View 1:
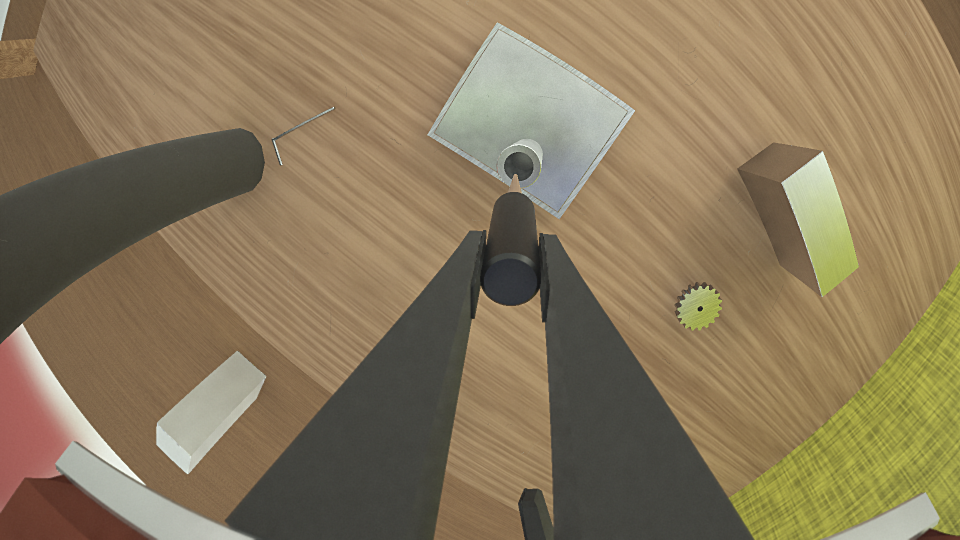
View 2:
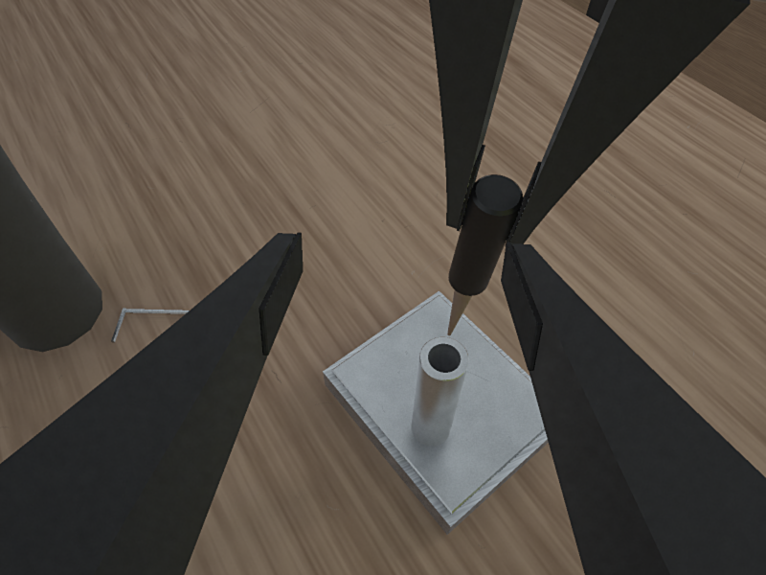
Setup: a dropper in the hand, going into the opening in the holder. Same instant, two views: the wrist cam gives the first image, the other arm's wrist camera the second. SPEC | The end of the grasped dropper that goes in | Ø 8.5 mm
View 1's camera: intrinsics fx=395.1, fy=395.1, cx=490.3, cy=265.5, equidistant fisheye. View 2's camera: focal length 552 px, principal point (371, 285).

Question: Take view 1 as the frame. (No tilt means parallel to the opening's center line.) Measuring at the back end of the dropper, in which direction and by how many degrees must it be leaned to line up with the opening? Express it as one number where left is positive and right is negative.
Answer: +4°

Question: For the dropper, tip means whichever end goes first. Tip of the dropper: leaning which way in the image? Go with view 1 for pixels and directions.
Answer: Left

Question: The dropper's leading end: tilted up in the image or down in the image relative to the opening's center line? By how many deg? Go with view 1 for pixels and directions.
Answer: up, 7 deg

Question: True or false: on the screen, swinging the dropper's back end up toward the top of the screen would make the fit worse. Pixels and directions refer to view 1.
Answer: False

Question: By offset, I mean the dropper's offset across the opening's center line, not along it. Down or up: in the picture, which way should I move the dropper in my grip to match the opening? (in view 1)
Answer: up

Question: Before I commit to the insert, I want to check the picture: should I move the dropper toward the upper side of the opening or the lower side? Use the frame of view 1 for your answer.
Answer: Move it toward the upper side in the picture.
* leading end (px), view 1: (515, 175)
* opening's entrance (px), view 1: (518, 166)
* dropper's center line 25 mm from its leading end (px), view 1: (514, 190)
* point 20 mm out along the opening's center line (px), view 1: (515, 170)
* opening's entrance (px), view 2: (444, 357)
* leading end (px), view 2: (449, 334)
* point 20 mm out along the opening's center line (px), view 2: (448, 336)
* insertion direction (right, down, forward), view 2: [0.01, 0.59, 0.81]
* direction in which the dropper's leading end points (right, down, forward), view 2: [-0.01, 0.47, 0.88]
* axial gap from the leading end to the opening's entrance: 25 mm
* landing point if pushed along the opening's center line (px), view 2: (443, 360)
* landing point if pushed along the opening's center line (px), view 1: (519, 169)

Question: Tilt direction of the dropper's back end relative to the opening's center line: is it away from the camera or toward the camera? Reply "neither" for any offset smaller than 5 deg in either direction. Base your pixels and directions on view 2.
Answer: toward

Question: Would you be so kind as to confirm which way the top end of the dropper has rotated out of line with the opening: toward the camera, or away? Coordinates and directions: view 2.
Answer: Toward
